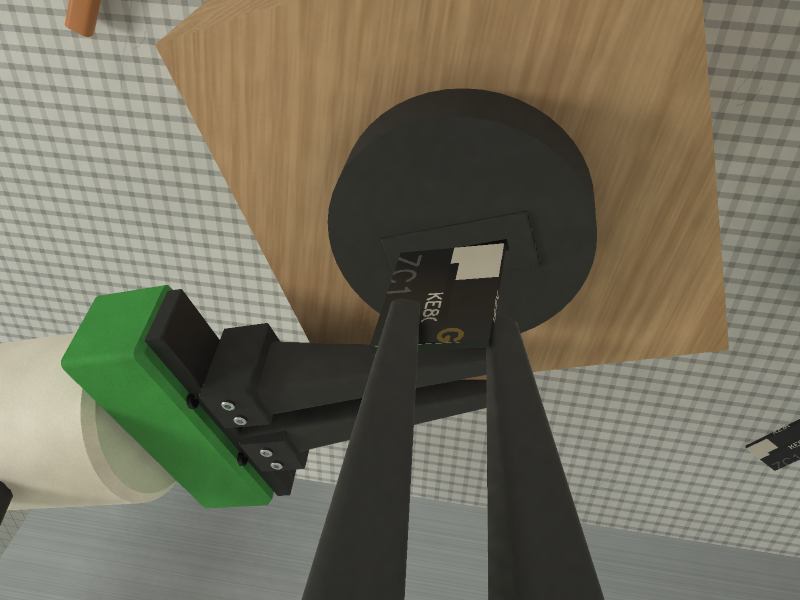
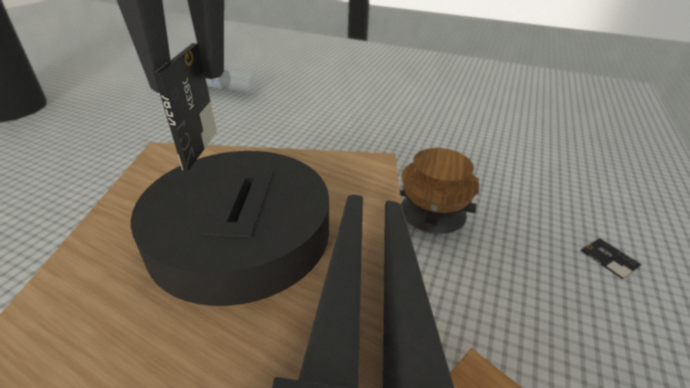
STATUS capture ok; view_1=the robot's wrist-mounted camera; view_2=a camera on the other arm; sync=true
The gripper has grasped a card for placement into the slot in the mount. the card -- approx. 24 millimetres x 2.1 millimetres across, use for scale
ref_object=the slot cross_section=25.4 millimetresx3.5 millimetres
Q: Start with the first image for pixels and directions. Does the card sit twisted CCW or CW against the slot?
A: It sits twisted 4.4° CW.
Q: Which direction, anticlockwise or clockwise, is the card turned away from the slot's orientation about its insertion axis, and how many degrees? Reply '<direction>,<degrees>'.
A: clockwise,4.4
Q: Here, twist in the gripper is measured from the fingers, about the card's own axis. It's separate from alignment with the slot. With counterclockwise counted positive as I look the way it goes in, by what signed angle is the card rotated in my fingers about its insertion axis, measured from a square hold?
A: 23.4°
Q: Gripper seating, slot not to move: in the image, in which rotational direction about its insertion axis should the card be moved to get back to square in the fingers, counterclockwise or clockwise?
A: Clockwise
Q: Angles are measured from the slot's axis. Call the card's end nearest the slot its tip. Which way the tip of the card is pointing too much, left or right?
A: It points too much to the right.
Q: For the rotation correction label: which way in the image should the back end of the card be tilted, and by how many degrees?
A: Right, 1.7°
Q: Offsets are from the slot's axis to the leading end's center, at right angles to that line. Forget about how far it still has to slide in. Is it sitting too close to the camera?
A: Yes
